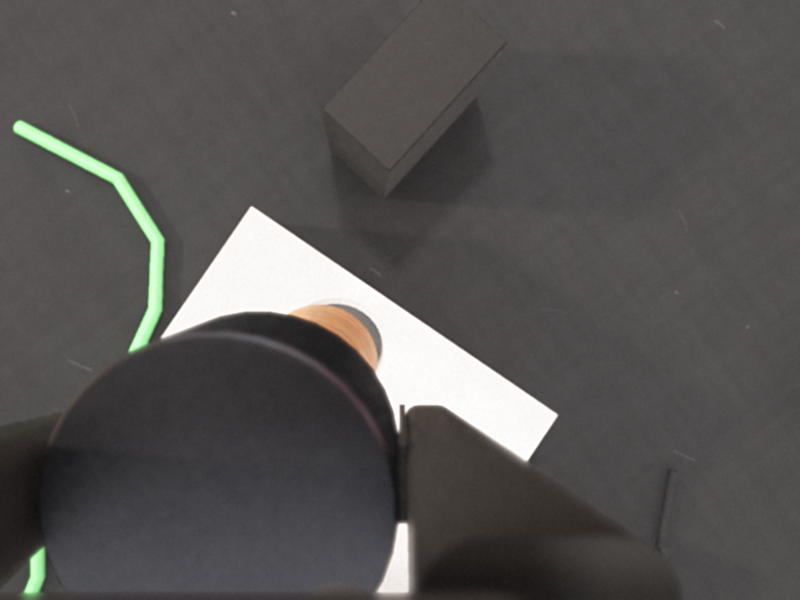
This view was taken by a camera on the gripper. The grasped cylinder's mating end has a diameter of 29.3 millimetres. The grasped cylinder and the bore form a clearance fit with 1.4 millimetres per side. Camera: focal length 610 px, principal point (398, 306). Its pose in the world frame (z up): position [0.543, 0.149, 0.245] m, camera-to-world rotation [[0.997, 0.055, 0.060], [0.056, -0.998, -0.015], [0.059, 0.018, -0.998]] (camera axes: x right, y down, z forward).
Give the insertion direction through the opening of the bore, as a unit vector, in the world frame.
[0.00, 0.00, -1.00]

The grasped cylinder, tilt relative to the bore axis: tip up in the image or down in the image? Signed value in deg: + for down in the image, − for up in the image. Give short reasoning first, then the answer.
Tip at (319, 362)
50 mm back along its center line: (280, 418)
If it were straight, that would be at (298, 395)
The difference has a component of 23.9 px down in the image
At about 5.9 px/mm, that's 23.9 / 5.9 = 4.1 mm
Its rear end leans asin(4.1 / 50) = 5° that way, so its tip points up in the image
Answer: -5

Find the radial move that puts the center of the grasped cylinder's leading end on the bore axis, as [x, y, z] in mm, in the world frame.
[2.2, -1.8, 0.0]

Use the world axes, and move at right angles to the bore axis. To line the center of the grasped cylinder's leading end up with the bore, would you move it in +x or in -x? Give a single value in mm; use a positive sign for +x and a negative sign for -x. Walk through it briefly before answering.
Move right ≈ 2.1 mm, along [1.00, 0.06, 0.00]
Move down in the image ≈ 1.9 mm, along [0.06, -1.00, 0.00]
x: 2.1 × 1.0 + 1.9 × 0.06 = 2.2 mm
Answer: 2.2

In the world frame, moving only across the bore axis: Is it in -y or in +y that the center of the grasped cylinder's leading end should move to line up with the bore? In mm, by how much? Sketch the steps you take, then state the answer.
Move right ≈ 2.1 mm, along [1.00, 0.06, 0.00]
Move down in the image ≈ 1.9 mm, along [0.06, -1.00, 0.00]
y: 2.1 × 0.06 + 1.9 × -1.0 = -1.8 mm
Answer: 1.8 mm -y

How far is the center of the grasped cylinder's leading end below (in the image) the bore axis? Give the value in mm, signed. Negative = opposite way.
-1.9

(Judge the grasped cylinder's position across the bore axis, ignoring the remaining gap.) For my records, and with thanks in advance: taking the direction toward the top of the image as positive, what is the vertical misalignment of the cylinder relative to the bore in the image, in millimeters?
+1.9 mm

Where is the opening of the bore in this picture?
(335, 352)

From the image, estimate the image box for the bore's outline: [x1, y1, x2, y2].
[286, 303, 384, 401]

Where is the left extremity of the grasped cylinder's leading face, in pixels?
(260, 362)

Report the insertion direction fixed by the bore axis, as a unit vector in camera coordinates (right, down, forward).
[-0.06, -0.02, 1.00]

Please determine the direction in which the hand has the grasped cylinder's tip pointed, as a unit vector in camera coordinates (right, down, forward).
[0.00, -0.10, 1.00]

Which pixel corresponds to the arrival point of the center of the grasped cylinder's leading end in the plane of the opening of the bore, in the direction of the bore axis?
(329, 346)

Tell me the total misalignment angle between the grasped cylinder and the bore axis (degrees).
6
